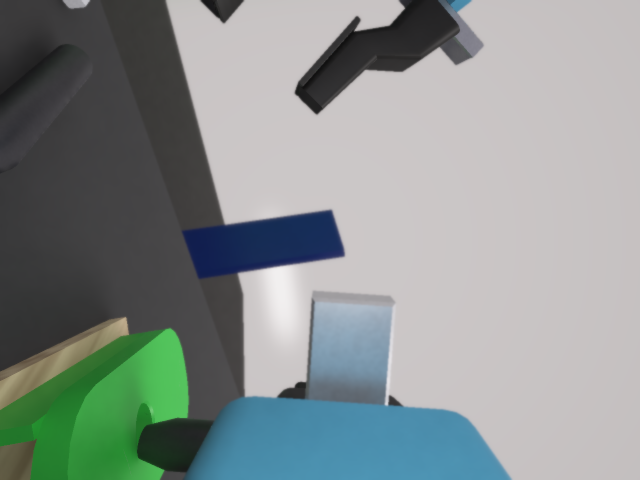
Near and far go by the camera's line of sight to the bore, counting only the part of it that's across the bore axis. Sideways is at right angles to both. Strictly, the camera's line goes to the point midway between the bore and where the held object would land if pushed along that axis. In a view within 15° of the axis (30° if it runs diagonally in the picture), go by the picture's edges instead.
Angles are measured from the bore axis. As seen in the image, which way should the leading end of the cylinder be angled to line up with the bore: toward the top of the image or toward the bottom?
bottom

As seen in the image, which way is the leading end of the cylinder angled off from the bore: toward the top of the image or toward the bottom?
top

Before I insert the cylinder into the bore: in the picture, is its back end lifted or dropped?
Dropped

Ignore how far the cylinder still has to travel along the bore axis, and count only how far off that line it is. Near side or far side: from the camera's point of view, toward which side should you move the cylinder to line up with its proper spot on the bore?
Far side

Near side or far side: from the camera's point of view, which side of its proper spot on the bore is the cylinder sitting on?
Near side

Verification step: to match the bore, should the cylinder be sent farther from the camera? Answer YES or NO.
YES

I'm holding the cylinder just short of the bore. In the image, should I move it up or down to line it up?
up

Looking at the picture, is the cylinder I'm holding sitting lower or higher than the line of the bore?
lower
